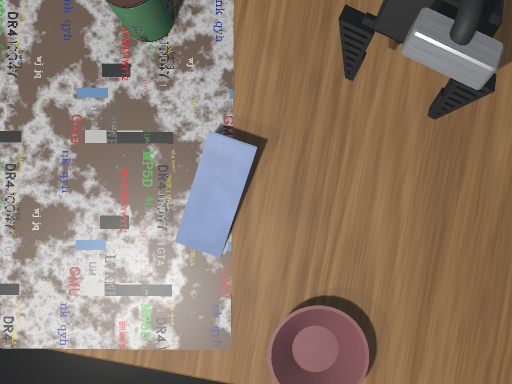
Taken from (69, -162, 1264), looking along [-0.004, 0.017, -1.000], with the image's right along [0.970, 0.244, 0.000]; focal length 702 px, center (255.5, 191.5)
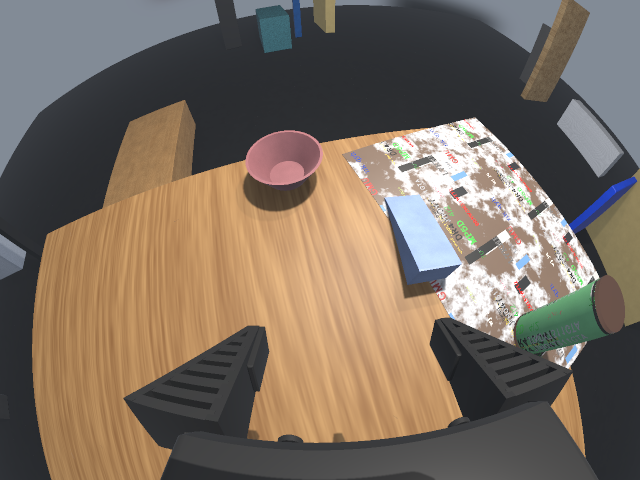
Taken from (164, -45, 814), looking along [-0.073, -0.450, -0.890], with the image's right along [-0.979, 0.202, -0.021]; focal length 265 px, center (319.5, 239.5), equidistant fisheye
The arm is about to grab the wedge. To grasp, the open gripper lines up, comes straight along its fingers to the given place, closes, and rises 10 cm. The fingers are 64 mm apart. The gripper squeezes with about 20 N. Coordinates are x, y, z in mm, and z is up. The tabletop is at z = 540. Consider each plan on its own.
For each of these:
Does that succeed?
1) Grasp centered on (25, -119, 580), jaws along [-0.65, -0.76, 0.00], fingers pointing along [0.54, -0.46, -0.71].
No
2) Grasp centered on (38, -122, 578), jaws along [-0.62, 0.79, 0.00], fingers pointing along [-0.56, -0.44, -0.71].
No
